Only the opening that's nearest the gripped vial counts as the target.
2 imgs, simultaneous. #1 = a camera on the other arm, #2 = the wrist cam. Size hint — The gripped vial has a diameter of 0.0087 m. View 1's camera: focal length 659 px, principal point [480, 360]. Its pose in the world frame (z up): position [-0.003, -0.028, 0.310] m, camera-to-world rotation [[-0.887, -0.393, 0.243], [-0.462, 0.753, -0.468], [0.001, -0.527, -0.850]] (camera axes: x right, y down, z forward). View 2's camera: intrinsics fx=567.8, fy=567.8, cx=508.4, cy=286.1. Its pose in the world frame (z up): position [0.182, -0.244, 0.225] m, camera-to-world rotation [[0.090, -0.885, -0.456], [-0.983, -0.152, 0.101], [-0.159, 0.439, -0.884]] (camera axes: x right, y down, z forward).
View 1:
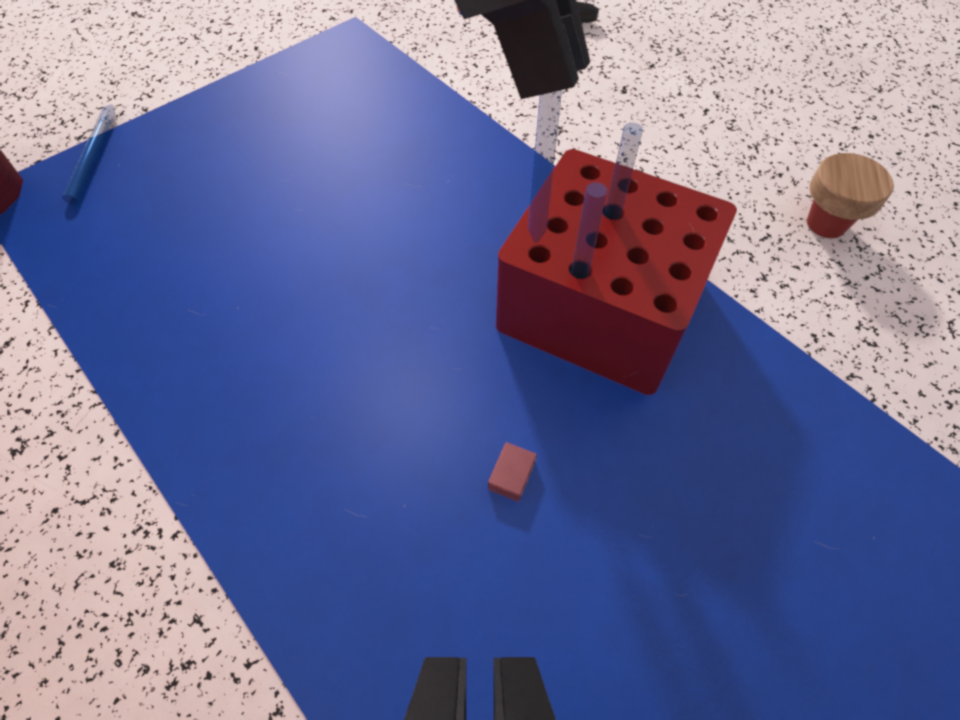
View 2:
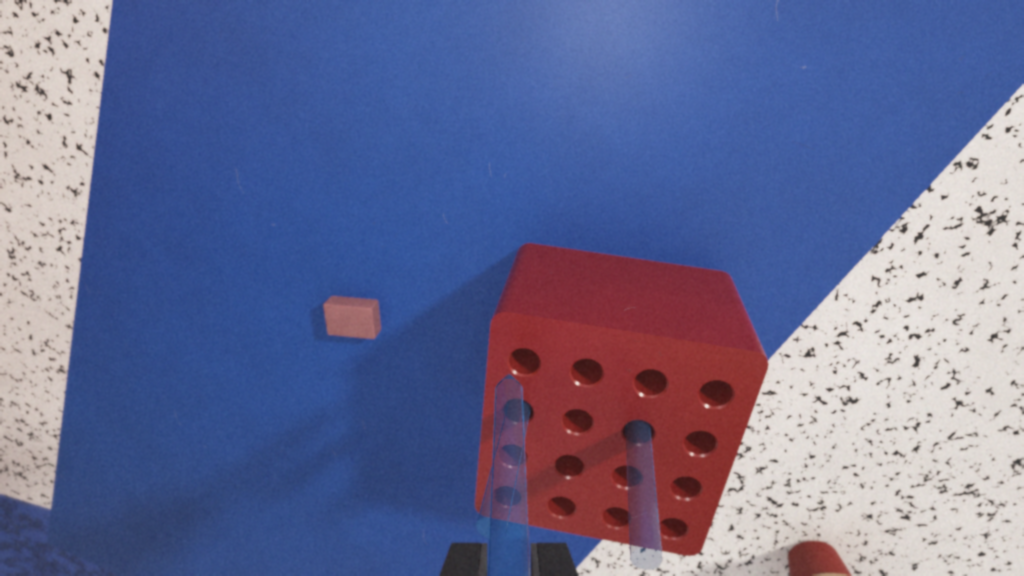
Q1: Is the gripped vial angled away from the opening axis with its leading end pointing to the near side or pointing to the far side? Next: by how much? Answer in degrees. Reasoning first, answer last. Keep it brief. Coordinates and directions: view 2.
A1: Leading end at [508, 376]
50 mm back along its center line: [508, 487]
If it were straight, that would be at [477, 493]
The difference has a component of 11.7 px to the near side
At about 2.91 px/mm, that's 11.7 / 2.91 = 4.0 mm
Its rear end leans asin(4.0 / 50) = 5° that way, so its leading end points to the far side
So: 5° to the far side
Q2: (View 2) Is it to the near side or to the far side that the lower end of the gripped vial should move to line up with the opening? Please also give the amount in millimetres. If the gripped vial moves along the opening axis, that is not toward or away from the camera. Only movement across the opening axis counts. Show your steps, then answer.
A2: View 2: leading end at [508, 376], opening at [524, 362]
View 1: leading end at [536, 241], opening at [539, 253]
Let g be the gap along the axis, d the offset away from view 2's camera, and s the offset to the right in view 2
s ≈ -3.7 mm
In view 2 it looks 5.7 mm out along the axis: 0.57 g + 0.82 d + 0.01 s = 5.7
In view 1 it looks 5.5 mm out along the axis: 0.66 g - 0.33 d + 0.68 s = 5.5
Solving: g = 11.6 mm, d = -1.1 mm
So: 1.1 mm to the far side
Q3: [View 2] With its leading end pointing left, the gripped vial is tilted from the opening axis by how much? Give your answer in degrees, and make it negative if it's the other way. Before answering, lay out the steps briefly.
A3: Leading end at [508, 376]
50 mm back along its center line: [508, 487]
If it were straight, that would be at [477, 493]
The difference has a component of 29.4 px right
At about 4.04 px/mm, that's 29.4 / 4.04 = 7.3 mm
Its rear end leans asin(7.3 / 50) = 8° that way, so its leading end points left
So: 8
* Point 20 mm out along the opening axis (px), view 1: [543, 225]
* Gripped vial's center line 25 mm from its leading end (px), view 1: [540, 197]
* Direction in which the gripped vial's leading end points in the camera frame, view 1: [-0.01, 0.66, 0.75]
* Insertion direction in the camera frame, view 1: [0.00, 0.53, 0.85]
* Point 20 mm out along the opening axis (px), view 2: [515, 398]
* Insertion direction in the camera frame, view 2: [0.16, -0.44, 0.88]
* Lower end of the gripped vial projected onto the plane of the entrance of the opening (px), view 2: [514, 357]
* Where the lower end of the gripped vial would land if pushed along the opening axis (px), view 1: [534, 257]
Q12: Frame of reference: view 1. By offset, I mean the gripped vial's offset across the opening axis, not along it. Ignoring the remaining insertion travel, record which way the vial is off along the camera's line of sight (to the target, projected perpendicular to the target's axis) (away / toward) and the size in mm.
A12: Toward, 2.9 mm
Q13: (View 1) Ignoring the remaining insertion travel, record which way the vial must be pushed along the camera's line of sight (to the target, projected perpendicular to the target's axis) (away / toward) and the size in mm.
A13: Away, 2.9 mm
